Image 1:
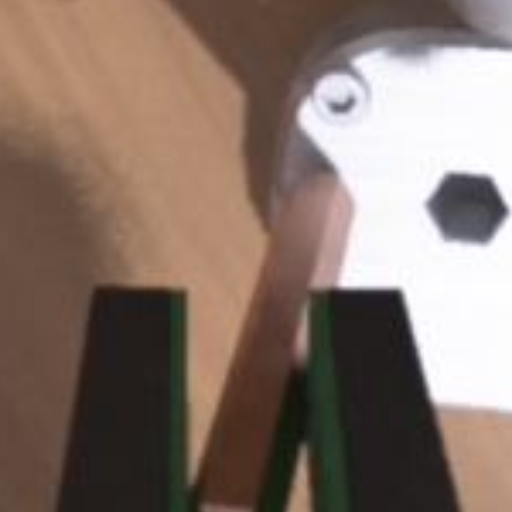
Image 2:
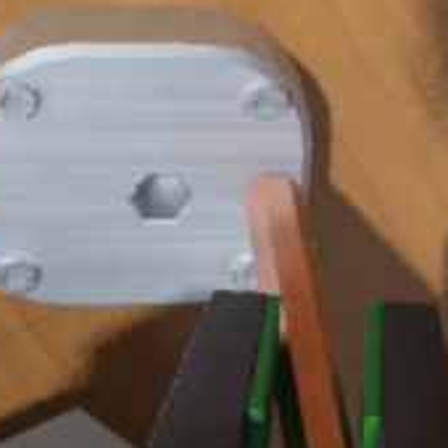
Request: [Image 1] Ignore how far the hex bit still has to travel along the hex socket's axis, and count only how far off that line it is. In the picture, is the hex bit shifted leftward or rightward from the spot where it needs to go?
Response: It's shifted leftward.
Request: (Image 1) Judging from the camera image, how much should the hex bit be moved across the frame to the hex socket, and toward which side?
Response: 11.4 mm toward the right
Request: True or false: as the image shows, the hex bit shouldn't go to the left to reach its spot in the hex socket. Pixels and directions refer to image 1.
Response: True
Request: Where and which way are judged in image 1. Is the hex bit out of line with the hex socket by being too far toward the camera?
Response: No
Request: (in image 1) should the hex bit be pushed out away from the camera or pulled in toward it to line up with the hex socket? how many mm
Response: pulled in toward the camera, 2.0 mm
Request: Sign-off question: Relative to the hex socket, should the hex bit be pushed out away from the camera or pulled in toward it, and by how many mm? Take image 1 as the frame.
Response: In toward the camera, 2.0 mm
